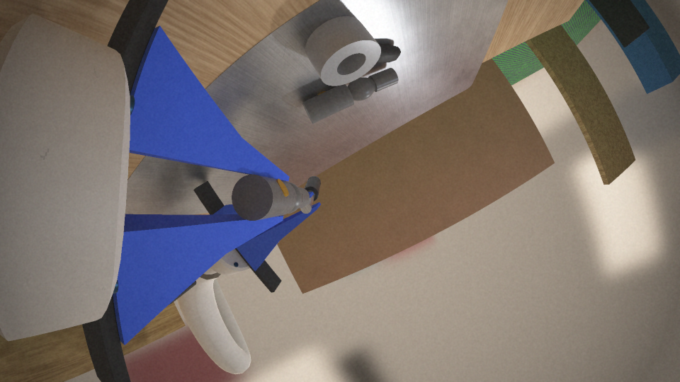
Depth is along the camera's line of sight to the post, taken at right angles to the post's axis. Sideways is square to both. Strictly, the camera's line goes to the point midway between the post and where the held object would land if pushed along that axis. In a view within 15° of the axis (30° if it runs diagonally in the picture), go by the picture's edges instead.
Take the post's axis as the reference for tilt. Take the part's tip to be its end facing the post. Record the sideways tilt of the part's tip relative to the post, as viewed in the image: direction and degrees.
Right, 13°
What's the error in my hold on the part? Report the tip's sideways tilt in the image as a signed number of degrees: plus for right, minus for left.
13°
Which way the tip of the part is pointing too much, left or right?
It points too much to the right.
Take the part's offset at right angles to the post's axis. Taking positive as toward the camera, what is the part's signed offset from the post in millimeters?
+7.8 mm
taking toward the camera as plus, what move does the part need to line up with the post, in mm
-7.8 mm
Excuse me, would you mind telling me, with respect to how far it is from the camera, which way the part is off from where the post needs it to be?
Too near the camera
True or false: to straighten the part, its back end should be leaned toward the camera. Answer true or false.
false
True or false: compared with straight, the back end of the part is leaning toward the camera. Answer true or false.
true
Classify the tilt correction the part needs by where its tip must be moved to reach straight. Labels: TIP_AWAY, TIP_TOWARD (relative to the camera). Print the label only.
TIP_TOWARD
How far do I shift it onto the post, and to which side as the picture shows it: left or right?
7.0 mm to the right
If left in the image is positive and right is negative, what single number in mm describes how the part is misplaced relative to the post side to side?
+7.0 mm
